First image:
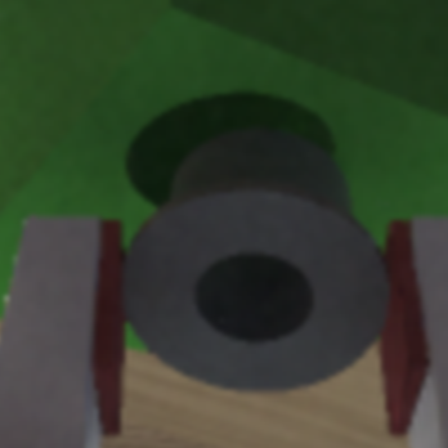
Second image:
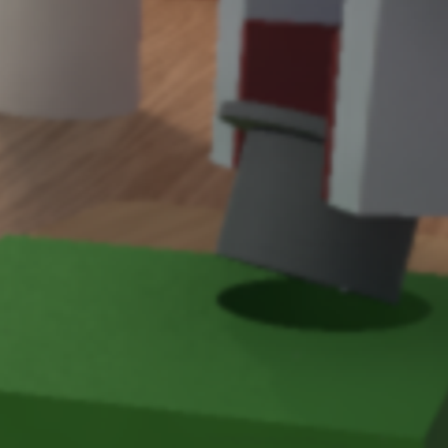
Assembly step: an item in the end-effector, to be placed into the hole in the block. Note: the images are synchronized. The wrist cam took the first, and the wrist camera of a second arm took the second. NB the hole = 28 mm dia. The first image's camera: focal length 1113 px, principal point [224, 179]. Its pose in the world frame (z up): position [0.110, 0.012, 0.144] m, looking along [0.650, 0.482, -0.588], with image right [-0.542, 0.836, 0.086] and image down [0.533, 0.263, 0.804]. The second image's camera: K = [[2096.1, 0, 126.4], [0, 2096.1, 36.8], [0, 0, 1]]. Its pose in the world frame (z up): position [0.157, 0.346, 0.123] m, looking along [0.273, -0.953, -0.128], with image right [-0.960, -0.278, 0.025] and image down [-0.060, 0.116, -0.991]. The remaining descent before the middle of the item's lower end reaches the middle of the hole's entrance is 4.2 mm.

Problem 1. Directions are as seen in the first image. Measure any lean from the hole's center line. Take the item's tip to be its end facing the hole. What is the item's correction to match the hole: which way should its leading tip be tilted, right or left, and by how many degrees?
Left, 7.0 degrees
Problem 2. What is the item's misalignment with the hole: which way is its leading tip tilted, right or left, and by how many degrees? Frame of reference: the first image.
Right, 7.0 degrees
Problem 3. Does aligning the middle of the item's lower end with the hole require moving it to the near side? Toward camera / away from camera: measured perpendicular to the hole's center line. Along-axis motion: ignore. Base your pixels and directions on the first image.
yes
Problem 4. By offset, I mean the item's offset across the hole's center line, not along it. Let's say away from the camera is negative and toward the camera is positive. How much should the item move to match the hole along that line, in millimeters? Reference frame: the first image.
+4.5 mm
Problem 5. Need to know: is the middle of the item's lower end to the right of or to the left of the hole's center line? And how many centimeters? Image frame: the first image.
right, 0.33 cm
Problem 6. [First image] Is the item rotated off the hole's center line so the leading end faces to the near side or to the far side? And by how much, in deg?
far side, 18.5°
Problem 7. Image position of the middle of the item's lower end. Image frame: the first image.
[260, 203]
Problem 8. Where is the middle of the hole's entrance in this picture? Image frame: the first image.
[230, 161]
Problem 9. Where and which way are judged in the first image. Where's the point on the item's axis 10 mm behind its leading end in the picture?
[257, 251]
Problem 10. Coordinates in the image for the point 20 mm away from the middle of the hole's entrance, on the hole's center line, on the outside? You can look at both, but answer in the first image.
[245, 291]
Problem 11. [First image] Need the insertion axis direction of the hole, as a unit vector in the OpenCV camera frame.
[-0.09, -0.80, 0.59]
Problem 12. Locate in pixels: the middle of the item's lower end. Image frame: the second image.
[305, 279]
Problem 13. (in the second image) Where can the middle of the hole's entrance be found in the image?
[323, 302]
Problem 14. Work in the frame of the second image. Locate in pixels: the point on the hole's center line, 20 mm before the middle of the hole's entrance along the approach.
[329, 151]
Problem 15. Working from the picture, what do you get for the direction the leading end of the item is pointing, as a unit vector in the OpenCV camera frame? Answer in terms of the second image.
[-0.27, 0.96, -0.11]
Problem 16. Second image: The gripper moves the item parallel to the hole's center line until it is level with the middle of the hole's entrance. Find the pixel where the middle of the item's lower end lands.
[303, 311]
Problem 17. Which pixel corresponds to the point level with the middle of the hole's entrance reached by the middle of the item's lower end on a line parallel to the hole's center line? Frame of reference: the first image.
[257, 178]
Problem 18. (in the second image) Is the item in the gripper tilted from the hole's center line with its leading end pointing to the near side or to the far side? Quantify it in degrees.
near side, 15.0°
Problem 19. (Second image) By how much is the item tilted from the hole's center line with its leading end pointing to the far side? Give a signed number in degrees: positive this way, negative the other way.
-15.0
